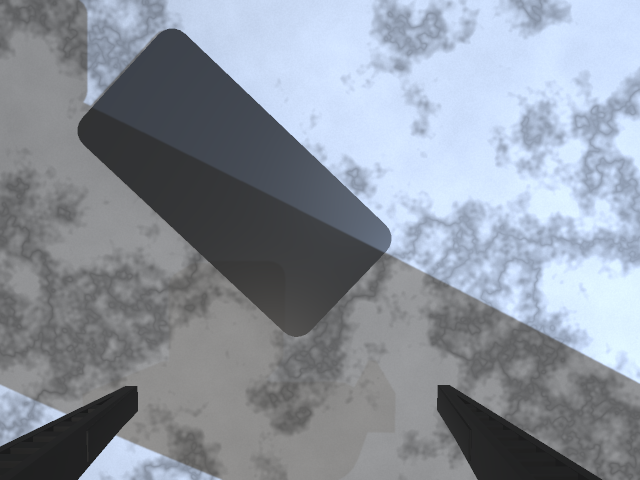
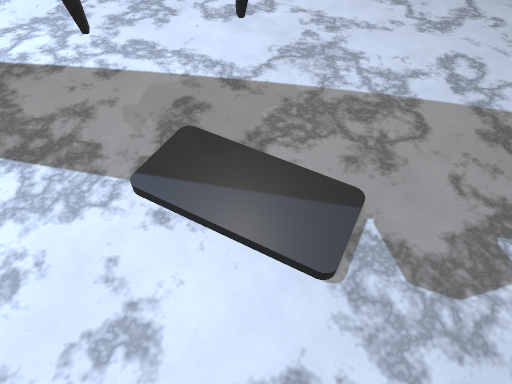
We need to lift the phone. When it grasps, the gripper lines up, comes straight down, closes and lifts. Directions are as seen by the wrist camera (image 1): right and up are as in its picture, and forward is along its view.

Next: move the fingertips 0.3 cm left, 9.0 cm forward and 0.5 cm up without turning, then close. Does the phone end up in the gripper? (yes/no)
no
